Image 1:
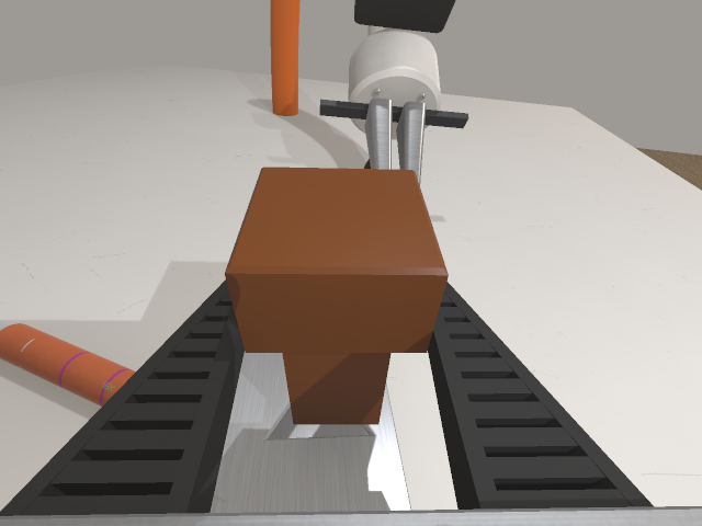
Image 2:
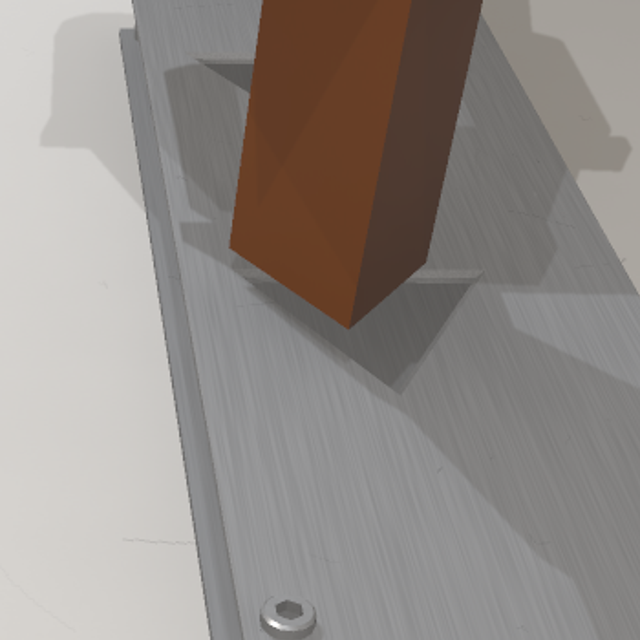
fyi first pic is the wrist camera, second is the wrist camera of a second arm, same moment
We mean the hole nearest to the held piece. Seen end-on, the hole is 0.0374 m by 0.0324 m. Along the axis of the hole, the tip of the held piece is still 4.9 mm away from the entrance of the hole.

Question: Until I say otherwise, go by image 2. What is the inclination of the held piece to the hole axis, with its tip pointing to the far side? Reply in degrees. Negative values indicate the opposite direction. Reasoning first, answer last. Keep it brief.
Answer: Tip at [334, 278]
30 mm back along its center line: [371, 75]
If it were straight, that would be at [364, 83]
The difference has a component of 10.9 px to the far side
At about 3.01 px/mm, that's 10.9 / 3.01 = 3.6 mm
Its upper end leans asin(3.6 / 30) = 7° that way, so its tip points to the near side
Answer: -7
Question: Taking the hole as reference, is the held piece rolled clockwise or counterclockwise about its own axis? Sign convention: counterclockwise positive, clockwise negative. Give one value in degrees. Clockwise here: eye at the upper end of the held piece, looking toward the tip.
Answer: -3
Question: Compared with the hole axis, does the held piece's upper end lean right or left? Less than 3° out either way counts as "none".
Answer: none
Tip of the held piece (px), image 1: [336, 401]
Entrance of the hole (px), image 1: [319, 409]
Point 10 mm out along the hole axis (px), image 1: [319, 392]
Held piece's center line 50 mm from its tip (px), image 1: [337, 314]
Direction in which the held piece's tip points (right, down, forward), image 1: [-0.03, 0.75, 0.66]
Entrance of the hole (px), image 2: [371, 308]
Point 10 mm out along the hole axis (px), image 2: [382, 249]
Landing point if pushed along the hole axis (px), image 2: [329, 307]
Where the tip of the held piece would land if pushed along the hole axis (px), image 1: [335, 409]
